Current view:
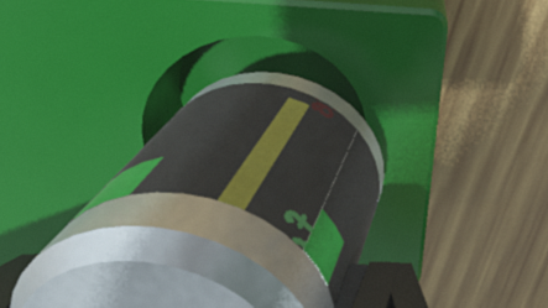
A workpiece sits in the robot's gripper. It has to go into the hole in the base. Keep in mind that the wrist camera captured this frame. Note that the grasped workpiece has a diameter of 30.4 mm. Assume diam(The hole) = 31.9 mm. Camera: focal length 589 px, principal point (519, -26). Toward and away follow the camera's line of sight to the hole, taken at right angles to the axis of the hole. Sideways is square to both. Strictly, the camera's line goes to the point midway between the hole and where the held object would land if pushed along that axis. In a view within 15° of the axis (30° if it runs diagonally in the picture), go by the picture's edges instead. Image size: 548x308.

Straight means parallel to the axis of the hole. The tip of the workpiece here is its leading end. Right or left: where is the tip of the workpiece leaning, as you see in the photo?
right
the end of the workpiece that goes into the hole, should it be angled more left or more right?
left
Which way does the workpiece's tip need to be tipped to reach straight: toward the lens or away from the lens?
Away from the lens, by 7°.
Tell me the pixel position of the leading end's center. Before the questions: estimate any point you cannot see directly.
(283, 156)
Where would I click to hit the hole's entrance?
(257, 133)
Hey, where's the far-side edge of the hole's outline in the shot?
(223, 218)
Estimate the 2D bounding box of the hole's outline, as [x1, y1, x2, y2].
[142, 36, 365, 221]
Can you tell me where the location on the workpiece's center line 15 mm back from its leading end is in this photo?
(237, 233)
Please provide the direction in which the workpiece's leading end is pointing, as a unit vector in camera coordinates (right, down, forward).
[0.01, -0.34, 0.94]
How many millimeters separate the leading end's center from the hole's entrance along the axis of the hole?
4.0 mm
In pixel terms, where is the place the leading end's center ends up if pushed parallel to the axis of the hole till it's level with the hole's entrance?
(289, 141)
